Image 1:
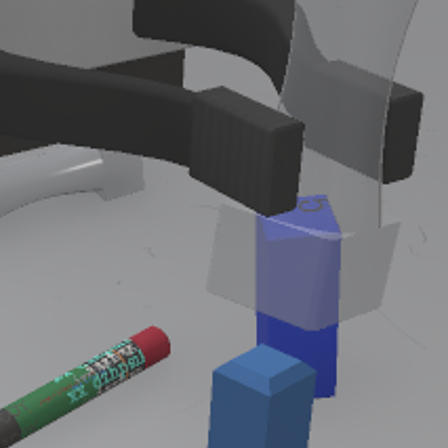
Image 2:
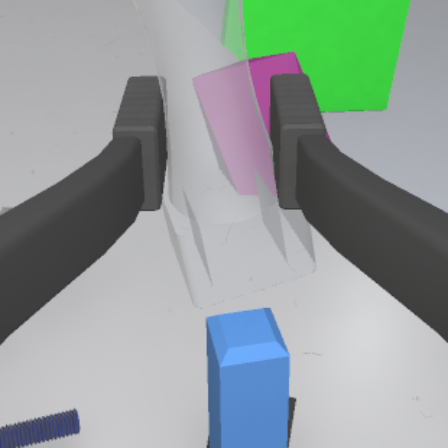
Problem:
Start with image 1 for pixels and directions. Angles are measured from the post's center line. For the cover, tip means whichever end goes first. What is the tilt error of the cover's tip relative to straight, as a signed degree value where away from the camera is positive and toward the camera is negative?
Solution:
-8°

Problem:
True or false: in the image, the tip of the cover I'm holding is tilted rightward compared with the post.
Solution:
False

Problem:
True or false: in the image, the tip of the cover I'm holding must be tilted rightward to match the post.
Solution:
True

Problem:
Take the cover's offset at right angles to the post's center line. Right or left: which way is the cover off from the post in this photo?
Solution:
It's off to the right.

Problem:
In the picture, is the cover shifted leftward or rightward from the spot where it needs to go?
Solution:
It's shifted rightward.

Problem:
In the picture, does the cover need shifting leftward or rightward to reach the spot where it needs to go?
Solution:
It needs shifting leftward.

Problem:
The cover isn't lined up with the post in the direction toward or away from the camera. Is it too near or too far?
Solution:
Too near

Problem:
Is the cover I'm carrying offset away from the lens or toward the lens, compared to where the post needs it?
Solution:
It's offset toward the lens.

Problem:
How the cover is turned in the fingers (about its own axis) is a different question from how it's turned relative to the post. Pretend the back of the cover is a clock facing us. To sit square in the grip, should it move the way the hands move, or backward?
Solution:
It should move the way the hands move, 15°.

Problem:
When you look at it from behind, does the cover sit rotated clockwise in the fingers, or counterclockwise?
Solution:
counterclockwise

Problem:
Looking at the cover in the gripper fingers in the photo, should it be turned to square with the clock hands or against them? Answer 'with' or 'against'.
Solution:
with

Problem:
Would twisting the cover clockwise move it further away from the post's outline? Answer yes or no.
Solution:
No

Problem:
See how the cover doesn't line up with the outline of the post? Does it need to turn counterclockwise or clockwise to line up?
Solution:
clockwise

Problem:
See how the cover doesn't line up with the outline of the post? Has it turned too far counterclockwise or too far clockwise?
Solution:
counterclockwise
